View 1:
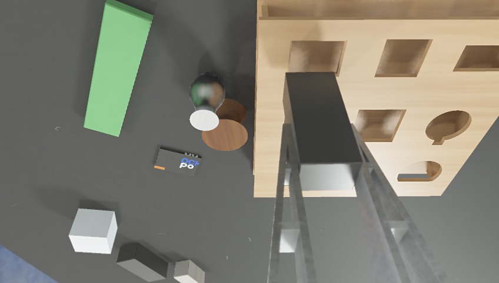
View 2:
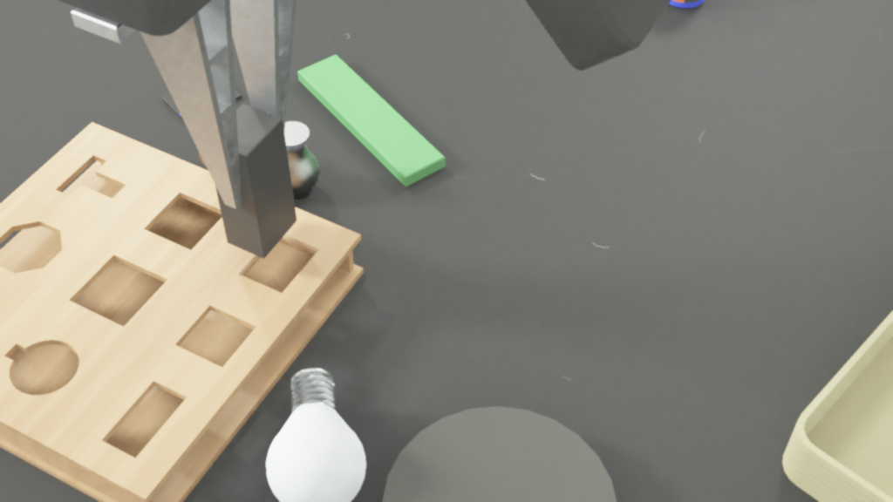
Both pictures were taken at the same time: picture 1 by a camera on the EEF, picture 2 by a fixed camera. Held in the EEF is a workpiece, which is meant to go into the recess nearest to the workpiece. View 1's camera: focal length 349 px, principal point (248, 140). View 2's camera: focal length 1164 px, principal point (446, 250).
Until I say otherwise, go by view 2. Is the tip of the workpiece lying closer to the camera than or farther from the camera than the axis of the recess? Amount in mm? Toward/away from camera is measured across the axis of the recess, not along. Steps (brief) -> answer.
View 2: tip at (262, 232), recess at (279, 261)
View 1: tip at (307, 86), recess at (315, 59)
Let g be the gap along the axis, d the offset away from view 2's camera, and s the offset to the right in view 2
s ≈ -4.9 mm
In view 2 it looks 13.1 mm out along the axis: 0.67 g + 0.74 d + 0.01 s = 13.1
In view 1 it looks -7.4 mm across the axis (right is positive): -0.93 d - 0.36 s = -7.4
Solving: g = 8.7 mm, d = 9.9 mm
Answer: 9.9 mm farther
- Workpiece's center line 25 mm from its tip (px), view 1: (314, 120)
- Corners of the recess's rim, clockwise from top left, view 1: (292, 42), (345, 41), (337, 75), (288, 75)
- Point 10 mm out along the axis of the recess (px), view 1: (318, 71)
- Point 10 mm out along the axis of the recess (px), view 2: (276, 245)
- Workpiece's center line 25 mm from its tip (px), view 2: (255, 190)
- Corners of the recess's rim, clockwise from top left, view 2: (277, 233), (316, 250), (281, 291), (241, 273)
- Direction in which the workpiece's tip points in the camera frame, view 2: [0.00, 0.66, 0.75]
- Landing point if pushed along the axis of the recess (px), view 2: (264, 246)
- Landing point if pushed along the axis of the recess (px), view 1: (305, 75)

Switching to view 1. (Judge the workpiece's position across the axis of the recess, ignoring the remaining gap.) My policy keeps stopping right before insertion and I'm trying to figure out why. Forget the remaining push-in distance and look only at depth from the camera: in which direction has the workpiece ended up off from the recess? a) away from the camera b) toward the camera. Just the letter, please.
a

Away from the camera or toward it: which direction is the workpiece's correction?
Toward the camera.
